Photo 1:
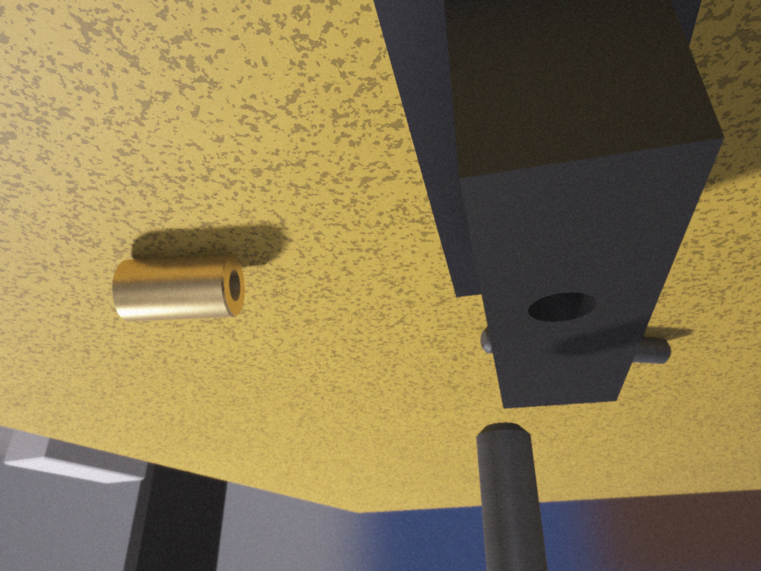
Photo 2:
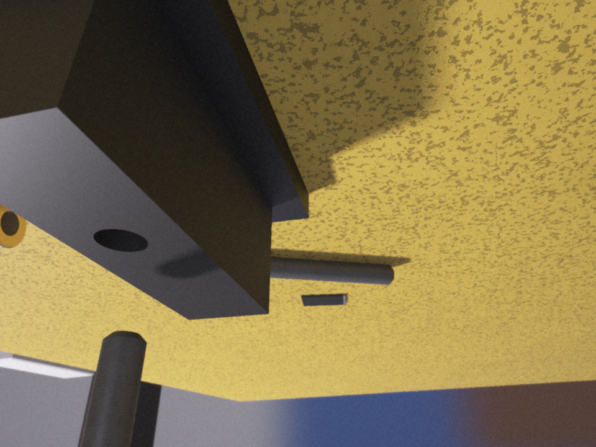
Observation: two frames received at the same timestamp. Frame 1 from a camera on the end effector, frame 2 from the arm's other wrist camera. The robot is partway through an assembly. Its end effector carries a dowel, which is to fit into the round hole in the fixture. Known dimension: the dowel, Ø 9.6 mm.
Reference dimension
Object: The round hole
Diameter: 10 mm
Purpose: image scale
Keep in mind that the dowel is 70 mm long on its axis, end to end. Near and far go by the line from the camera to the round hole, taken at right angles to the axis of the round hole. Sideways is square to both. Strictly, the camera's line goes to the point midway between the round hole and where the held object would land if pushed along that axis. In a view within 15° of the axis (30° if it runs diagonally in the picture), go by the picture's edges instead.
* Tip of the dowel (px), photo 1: (502, 426)
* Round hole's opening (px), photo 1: (562, 307)
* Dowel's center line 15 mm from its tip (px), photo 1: (511, 516)
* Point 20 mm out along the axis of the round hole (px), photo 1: (585, 442)
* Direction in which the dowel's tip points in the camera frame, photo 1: [0.00, -0.88, 0.48]
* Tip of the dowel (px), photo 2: (126, 334)
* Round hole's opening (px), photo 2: (121, 241)
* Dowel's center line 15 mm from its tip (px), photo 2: (113, 404)
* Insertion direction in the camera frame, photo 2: [0.00, -0.88, 0.48]
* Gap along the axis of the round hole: 11.5 mm
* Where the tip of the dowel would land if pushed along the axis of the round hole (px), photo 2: (135, 286)
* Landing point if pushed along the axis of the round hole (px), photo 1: (495, 366)
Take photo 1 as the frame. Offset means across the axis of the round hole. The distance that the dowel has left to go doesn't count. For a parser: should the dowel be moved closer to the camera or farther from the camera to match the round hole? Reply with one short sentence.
It should be moved closer to the camera.
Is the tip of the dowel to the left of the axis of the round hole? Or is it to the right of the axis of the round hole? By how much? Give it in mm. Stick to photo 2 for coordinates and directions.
4.6 mm right
